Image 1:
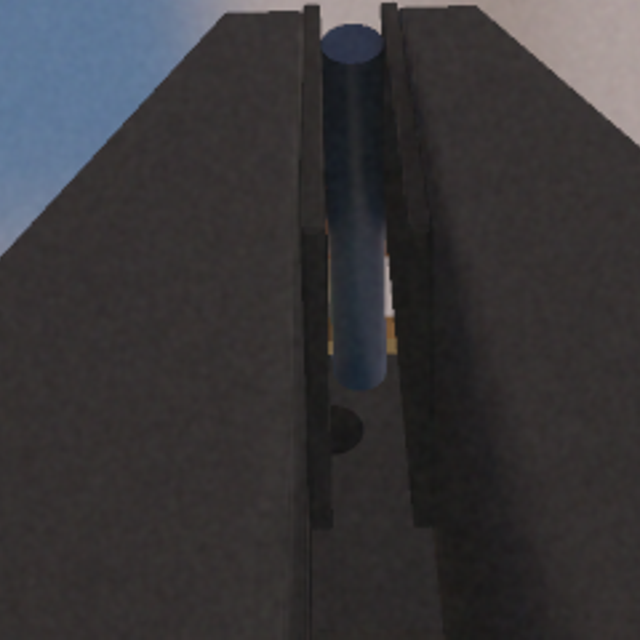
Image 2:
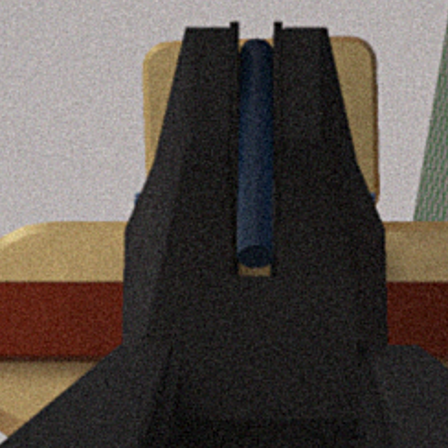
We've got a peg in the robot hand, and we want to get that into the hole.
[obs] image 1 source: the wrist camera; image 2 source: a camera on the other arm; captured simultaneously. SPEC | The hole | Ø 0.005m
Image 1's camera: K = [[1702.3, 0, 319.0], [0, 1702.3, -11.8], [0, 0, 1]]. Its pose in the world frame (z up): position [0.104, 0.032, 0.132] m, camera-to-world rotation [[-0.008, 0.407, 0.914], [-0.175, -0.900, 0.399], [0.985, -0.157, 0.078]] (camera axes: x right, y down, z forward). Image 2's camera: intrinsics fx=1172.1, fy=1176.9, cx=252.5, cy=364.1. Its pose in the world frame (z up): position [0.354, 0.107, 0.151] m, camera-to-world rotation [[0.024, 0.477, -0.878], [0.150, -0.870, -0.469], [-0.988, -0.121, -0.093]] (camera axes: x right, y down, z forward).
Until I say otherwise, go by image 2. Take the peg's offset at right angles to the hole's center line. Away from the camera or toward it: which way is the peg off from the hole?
away
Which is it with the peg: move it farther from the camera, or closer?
Move it closer to the camera, 3 mm.
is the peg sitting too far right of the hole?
no
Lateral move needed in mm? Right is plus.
2 mm
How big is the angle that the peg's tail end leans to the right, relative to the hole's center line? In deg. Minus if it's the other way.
0
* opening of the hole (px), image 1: (333, 429)
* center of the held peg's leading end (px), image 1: (359, 369)
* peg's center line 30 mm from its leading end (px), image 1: (352, 71)
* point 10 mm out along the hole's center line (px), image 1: (330, 346)
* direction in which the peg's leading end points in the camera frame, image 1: [0.03, 0.79, 0.61]
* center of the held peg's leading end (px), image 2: (255, 257)
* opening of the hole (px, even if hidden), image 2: (277, 321)
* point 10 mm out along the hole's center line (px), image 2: (276, 243)
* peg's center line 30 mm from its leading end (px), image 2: (256, 64)
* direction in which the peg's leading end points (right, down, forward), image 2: [0.00, 0.84, -0.54]
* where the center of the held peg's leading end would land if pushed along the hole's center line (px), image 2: (256, 335)
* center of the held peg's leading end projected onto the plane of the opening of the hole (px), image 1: (361, 455)
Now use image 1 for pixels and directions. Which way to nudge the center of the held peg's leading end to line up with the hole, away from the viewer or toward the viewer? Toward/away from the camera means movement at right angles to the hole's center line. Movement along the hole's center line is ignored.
away
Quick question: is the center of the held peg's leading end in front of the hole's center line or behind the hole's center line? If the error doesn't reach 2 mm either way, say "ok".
in front
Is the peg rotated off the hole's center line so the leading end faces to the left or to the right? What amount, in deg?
0°
